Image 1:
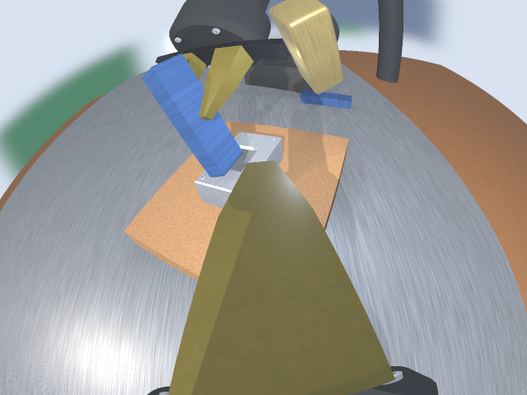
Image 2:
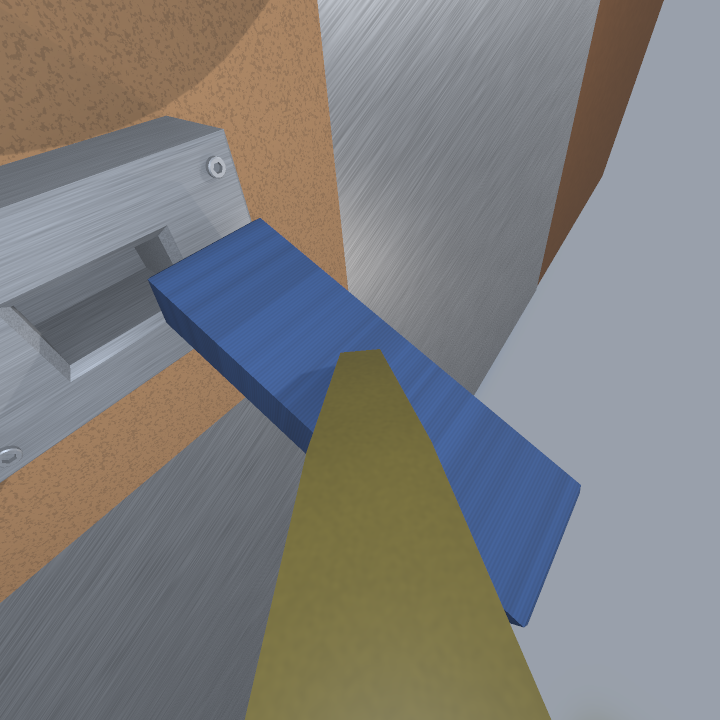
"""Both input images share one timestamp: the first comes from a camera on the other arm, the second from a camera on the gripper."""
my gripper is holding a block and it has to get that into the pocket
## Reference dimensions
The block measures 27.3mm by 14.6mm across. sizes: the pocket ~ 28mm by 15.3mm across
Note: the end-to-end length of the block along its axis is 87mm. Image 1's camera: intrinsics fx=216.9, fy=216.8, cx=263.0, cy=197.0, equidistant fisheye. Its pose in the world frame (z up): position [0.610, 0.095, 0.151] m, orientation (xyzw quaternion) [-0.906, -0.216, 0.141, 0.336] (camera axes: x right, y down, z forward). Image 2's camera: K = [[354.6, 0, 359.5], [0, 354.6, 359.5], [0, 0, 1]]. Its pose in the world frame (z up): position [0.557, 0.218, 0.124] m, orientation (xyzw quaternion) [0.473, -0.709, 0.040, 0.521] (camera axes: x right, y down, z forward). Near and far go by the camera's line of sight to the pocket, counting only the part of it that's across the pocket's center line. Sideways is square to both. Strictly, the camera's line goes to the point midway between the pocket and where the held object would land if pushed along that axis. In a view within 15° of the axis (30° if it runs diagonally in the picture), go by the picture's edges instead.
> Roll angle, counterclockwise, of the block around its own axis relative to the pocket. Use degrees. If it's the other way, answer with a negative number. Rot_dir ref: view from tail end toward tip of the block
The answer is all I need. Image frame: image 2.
0
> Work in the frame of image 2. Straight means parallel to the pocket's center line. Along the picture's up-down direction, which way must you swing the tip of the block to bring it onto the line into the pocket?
Downward
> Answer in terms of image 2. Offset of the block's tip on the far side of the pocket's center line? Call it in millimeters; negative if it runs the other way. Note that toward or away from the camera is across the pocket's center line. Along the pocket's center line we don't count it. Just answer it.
+7.5
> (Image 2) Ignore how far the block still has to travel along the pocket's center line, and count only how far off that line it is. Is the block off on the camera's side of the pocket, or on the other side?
the other side
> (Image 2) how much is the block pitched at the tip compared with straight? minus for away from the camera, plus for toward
+20°
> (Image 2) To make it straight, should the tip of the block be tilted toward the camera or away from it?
The tip should be tilted 20° away from the camera.
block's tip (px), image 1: [227, 165]
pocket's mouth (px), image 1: [240, 157]
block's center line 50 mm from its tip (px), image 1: [190, 108]
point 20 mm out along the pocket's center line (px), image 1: [235, 136]
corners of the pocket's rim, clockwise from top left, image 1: [240, 146], [256, 149], [239, 169], [223, 166]
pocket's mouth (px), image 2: [119, 303]
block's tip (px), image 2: [210, 267]
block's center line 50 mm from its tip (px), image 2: [382, 419]
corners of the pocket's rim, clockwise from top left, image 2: [14, 311], [163, 238], [193, 297], [74, 369]
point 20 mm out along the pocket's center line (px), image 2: [171, 343]
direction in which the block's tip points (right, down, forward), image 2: [-0.75, -0.65, 0.14]
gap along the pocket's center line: 6.1 mm
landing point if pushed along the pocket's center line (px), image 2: [194, 258]
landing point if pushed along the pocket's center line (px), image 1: [229, 171]
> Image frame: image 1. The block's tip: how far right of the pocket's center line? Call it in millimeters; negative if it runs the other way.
-11.1
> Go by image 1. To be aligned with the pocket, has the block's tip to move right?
yes
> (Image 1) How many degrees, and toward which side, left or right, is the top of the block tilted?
17 degrees, left
